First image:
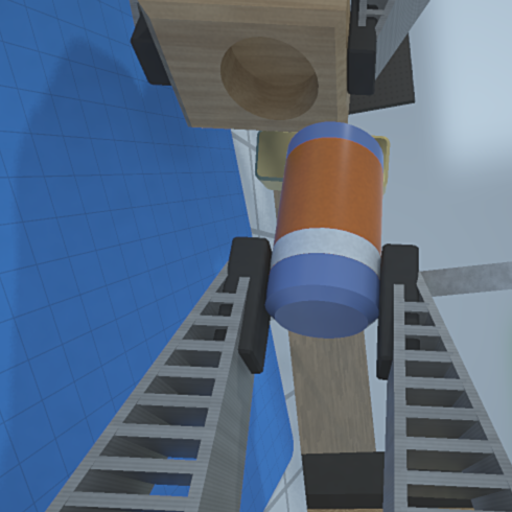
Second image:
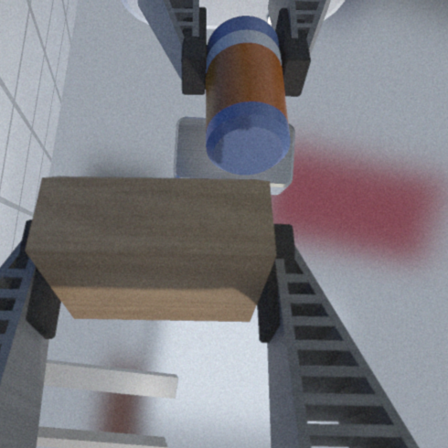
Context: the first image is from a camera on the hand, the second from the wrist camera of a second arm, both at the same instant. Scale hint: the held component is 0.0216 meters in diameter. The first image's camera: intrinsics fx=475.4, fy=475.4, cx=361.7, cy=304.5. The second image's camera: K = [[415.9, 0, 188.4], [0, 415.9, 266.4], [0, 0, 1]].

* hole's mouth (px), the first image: [270, 82]
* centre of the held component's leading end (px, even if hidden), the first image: [336, 152]
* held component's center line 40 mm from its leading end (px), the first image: [322, 312]
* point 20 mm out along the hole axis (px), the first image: [258, 144]
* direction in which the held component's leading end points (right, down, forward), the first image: [0.04, -0.90, 0.43]
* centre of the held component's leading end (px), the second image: [247, 152]
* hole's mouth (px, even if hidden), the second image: [177, 220]
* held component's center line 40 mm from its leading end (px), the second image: [242, 50]
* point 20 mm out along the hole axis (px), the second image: [179, 155]
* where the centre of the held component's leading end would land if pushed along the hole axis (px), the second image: [251, 220]
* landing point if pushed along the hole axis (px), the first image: [341, 88]
